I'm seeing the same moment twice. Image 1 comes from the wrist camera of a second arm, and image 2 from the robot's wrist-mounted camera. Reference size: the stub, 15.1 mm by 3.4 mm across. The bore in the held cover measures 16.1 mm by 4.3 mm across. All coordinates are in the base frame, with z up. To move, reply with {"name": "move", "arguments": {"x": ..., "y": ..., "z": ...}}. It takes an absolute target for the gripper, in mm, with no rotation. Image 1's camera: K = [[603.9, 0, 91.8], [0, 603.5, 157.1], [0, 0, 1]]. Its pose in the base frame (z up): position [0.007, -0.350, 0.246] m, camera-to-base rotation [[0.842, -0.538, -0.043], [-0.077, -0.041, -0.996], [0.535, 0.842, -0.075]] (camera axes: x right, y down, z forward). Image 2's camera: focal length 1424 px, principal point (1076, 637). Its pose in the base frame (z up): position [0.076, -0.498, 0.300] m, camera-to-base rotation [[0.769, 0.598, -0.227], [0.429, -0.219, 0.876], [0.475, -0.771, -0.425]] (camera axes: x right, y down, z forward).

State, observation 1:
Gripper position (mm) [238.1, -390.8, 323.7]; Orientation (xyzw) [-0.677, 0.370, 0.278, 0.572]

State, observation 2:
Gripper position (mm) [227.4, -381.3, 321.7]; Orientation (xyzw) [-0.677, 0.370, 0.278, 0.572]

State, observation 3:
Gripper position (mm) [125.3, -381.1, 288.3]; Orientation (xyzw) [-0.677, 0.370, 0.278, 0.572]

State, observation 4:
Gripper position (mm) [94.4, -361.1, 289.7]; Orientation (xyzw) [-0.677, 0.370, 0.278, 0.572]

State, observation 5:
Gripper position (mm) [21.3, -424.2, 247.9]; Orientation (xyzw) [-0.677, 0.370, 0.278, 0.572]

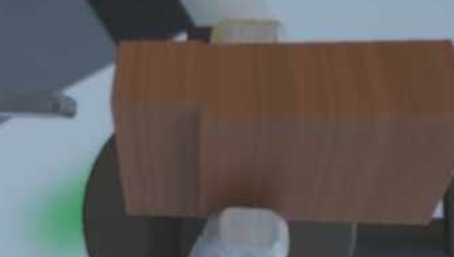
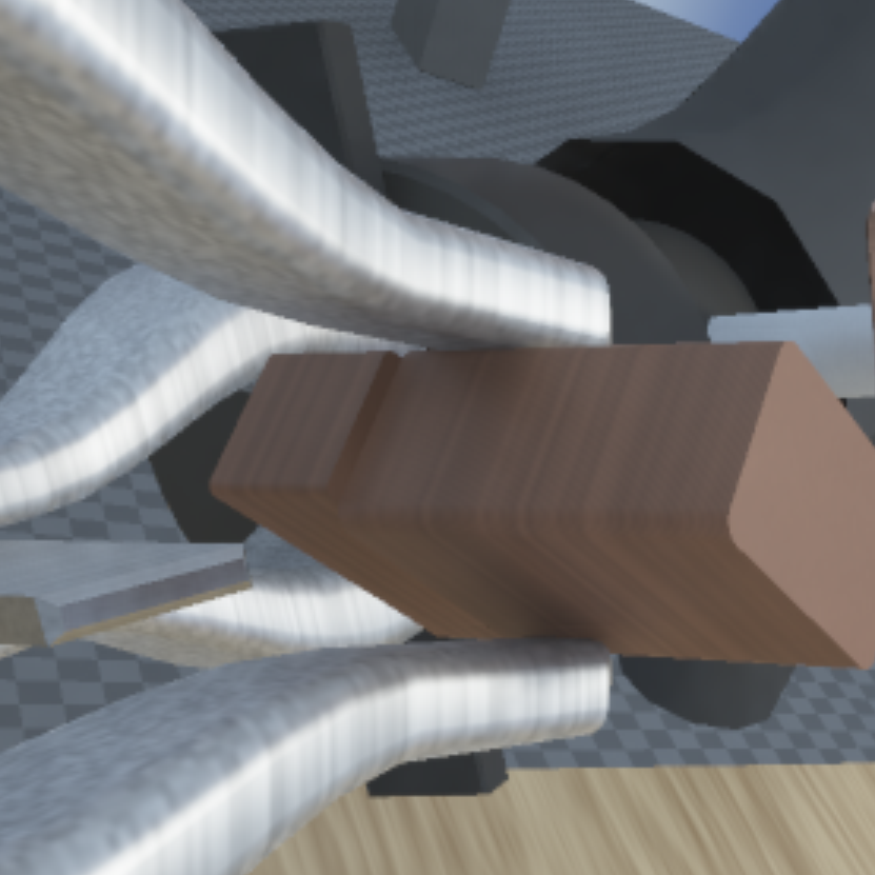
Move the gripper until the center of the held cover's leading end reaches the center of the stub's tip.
{"name": "move", "arguments": {"x": 17.1, "y": -434.3, "z": 239.2}}
